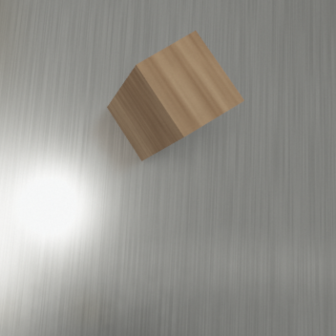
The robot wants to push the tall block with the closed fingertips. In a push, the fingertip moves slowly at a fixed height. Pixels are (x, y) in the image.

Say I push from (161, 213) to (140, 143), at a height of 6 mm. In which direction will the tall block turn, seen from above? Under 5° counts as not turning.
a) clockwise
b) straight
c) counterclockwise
a

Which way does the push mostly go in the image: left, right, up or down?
up
